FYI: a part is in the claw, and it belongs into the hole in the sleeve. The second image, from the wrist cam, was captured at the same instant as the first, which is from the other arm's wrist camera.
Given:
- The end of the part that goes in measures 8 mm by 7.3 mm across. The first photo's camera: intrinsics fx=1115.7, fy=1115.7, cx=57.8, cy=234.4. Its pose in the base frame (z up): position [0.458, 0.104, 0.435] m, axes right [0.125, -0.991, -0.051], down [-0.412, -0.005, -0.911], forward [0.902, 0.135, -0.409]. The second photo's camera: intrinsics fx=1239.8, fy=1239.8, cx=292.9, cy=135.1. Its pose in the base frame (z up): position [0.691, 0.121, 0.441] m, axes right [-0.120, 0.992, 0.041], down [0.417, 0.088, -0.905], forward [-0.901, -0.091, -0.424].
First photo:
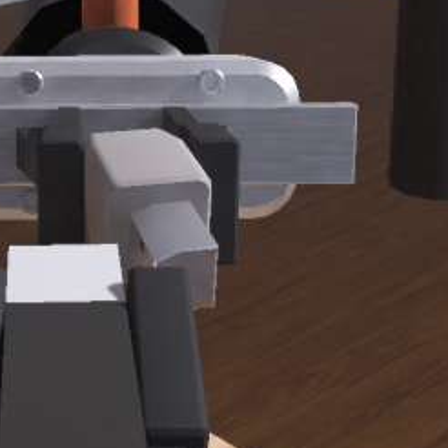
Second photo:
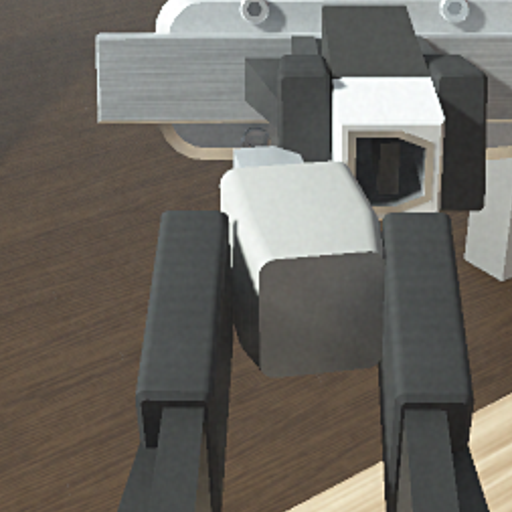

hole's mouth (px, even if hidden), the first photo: (63, 293)
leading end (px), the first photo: (185, 280)
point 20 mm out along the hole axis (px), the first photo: (60, 218)
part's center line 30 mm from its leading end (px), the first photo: (124, 171)
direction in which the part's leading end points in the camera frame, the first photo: [0.18, 0.46, -0.87]
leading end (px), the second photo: (266, 179)
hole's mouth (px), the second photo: (390, 172)
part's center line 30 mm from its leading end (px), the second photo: (321, 313)
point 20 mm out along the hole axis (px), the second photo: (409, 261)
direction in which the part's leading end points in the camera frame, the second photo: [-0.18, -0.36, 0.92]
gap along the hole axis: 2.1 mm
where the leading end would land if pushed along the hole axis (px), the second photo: (266, 171)
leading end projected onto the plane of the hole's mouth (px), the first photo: (187, 289)
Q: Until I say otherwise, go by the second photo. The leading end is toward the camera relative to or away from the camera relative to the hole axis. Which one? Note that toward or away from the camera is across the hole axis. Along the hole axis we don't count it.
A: toward
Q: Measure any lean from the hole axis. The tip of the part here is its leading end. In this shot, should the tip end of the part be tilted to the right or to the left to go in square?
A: It should be tilted to the right.
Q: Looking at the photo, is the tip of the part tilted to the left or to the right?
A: To the left.
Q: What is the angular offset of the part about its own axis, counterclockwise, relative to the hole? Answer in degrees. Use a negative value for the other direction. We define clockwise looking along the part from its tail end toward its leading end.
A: 0
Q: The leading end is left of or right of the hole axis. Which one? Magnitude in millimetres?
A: left, 13.7 mm
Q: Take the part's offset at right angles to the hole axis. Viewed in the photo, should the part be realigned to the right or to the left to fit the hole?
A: Right
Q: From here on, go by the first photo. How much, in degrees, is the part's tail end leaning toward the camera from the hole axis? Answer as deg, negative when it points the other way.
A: 4
